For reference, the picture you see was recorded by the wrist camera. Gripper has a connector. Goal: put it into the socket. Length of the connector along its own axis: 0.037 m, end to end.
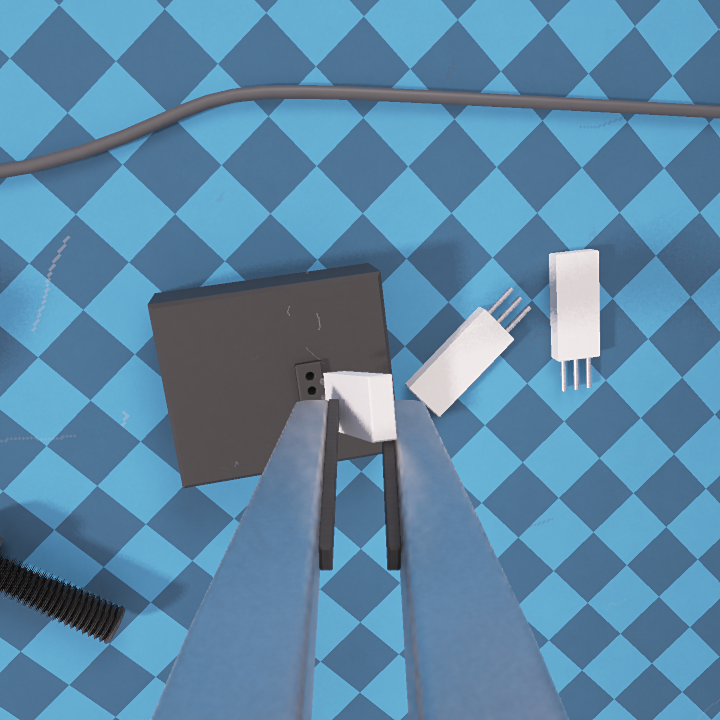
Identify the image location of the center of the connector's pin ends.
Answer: (324, 397)
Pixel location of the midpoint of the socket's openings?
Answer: (312, 391)
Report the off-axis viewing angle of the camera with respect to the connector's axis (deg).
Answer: 17°
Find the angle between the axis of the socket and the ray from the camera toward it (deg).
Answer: 17°
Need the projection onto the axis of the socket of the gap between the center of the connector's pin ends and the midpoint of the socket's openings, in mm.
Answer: 9.0 mm
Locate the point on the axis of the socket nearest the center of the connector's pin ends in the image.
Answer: (316, 402)
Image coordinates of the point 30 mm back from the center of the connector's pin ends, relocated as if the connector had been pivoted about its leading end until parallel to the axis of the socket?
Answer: (342, 443)
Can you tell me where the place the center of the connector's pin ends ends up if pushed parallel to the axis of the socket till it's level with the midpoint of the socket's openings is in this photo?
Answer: (319, 386)
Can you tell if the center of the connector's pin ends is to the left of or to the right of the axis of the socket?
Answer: right
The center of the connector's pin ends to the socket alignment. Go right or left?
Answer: left
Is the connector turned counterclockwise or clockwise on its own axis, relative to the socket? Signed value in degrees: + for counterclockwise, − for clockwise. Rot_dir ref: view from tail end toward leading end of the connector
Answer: -5
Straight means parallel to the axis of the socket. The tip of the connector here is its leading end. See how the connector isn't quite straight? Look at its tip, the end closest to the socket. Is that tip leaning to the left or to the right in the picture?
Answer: Left
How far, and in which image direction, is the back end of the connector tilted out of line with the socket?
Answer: 14° to the right
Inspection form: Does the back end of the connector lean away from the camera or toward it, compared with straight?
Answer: The back end leans 9° toward the camera.
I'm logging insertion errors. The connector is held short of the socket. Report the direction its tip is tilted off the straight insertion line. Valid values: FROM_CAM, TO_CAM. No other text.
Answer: FROM_CAM
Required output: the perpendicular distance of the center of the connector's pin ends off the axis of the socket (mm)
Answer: 2.0 mm
